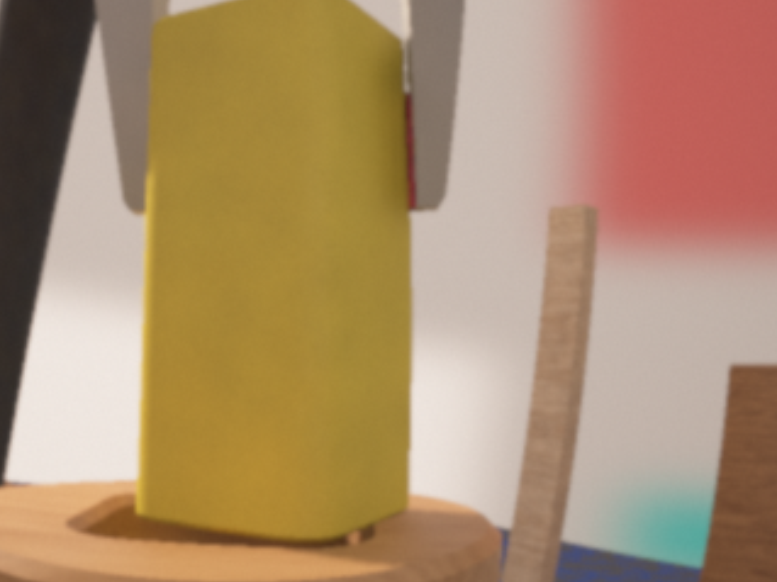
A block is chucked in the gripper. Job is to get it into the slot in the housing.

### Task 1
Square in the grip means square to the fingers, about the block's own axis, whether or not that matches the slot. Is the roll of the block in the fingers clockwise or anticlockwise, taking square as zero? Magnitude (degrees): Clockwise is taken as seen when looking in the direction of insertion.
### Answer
Clockwise, 26°

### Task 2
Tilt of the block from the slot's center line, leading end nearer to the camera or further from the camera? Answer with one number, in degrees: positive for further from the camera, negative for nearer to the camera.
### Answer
0

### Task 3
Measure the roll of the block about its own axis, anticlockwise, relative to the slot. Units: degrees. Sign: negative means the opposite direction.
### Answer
-26

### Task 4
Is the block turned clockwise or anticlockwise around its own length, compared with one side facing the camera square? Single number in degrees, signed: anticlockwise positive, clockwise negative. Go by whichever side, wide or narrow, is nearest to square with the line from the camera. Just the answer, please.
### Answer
-30
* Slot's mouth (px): [228, 516]
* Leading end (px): [276, 515]
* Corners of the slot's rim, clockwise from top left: [61, 531], [130, 490], [358, 498], [363, 546]
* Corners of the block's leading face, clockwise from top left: [128, 516], [244, 493], [413, 507], [320, 545]
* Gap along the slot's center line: 0.01 cm
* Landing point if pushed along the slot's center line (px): [276, 516]
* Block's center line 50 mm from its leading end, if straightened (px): [282, 160]
